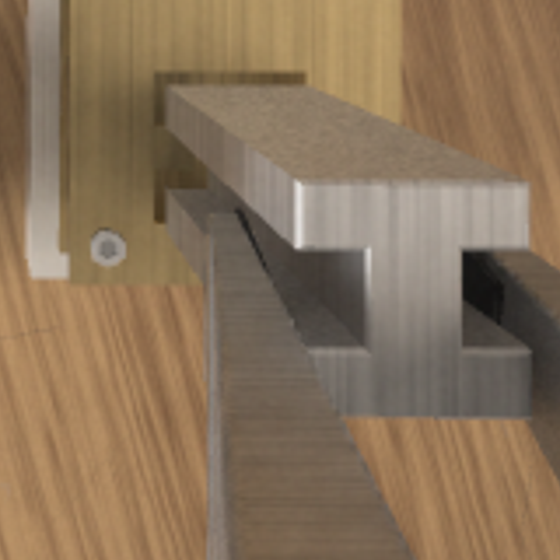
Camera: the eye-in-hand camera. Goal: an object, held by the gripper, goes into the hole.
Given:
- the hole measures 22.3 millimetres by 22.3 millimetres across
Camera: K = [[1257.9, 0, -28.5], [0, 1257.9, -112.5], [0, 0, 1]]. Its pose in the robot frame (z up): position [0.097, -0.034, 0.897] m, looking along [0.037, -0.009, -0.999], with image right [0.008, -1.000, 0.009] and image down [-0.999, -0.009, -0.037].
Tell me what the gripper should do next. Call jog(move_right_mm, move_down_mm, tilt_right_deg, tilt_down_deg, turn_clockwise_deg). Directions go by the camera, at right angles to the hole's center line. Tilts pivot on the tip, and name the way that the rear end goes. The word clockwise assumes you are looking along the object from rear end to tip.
jog(0.5, -0.1, 0, 0, 0)
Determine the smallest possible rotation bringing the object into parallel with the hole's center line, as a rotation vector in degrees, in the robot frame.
[0, 0, 0]
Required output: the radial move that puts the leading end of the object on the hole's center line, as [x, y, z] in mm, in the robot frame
[0.1, -0.5, 0.0]
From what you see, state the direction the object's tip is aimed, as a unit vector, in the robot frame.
[0.00, 0.00, -1.00]
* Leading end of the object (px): [237, 158]
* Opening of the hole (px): [230, 148]
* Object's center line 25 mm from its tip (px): [283, 194]
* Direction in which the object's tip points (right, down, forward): [-0.01, 0.04, 1.00]
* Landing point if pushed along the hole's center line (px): [226, 149]
